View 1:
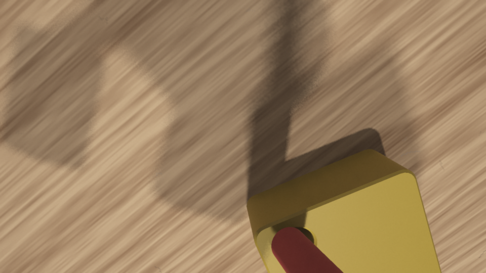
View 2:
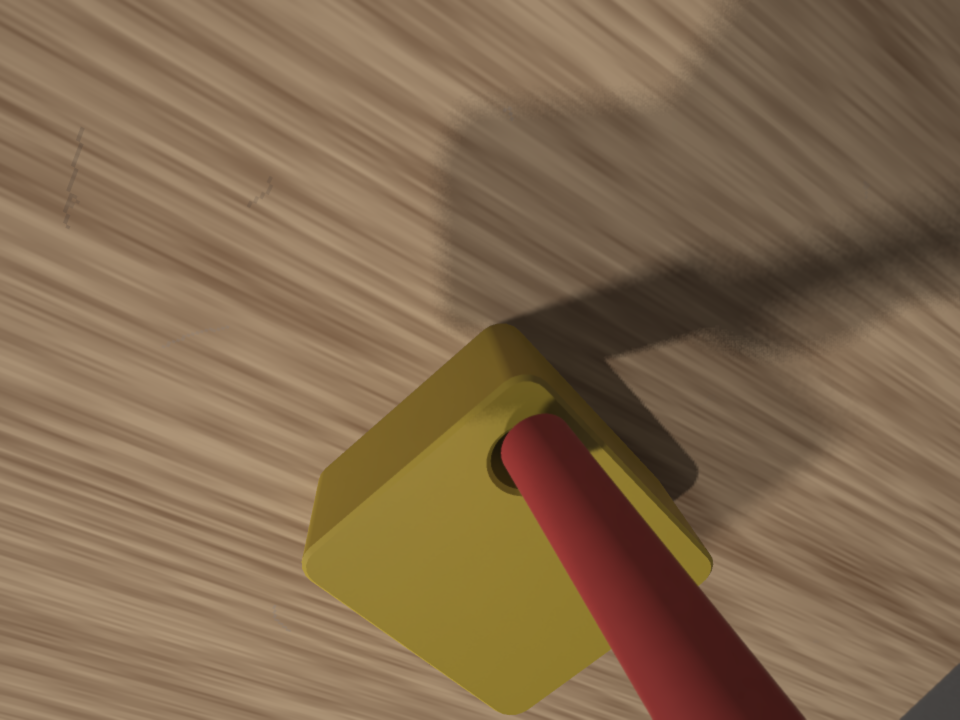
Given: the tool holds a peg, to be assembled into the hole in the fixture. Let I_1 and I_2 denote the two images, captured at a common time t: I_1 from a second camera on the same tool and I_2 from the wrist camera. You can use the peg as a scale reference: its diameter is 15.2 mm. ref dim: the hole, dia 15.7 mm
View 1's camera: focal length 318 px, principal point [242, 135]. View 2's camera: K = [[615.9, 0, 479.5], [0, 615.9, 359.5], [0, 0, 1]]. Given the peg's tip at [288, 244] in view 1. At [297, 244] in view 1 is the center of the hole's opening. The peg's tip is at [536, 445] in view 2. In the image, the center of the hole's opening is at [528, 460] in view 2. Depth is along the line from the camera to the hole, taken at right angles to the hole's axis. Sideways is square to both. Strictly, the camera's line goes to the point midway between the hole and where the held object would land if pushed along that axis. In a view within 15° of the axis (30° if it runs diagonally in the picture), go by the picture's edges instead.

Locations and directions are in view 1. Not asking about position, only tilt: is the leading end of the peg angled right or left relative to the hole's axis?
left

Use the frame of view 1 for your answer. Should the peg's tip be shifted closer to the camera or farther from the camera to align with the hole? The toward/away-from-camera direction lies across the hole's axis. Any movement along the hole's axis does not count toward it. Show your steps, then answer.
View 1: leading end at [288, 244], hole at [297, 244]
View 2: leading end at [536, 445], hole at [528, 460]
Let g be the gap along the axis, d the offset away from view 1's camera, and s the offset to the right in view 1
s ≈ -3.5 mm
In view 1 it looks -1.6 mm out along the axis: 0.59 g + 0.81 d + 0.02 s = -1.6
In view 2 it looks 2.6 mm across the axis (right is positive): -0.92 d + 0.39 s = 2.6
Solving: g = 3.3 mm, d = -4.3 mm
=> farther

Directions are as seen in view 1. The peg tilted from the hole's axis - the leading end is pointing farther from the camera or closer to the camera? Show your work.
If it were straight, the peg would be seen about 35° from end-on
It's seen about 31° from end-on
Its rear end leans 35 - 31 = 4° closer to the camera, so its leading end points farther from the camera
=> farther
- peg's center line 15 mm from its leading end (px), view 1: [302, 261]
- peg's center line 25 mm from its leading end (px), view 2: [593, 528]
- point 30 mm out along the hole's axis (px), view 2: [563, 556]
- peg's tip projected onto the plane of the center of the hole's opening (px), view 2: [533, 437]
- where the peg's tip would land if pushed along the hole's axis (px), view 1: [286, 239]

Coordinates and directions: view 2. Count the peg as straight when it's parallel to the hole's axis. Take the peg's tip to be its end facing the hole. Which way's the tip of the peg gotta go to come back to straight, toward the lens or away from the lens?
Away

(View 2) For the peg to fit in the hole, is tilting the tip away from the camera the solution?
Yes
